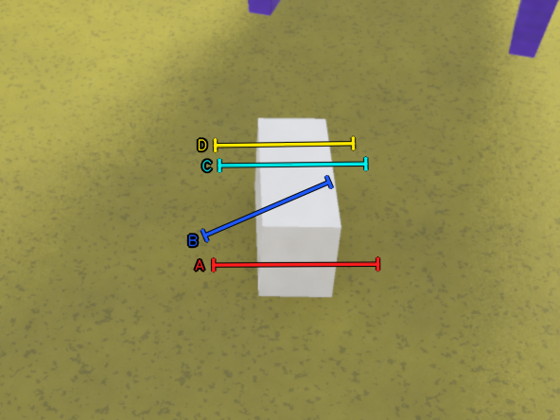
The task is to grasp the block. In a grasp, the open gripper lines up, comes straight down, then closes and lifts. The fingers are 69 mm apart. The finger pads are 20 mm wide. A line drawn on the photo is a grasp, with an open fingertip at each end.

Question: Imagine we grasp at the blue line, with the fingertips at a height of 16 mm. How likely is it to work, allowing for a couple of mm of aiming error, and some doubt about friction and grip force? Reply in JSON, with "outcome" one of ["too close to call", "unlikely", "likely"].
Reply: {"outcome": "unlikely"}
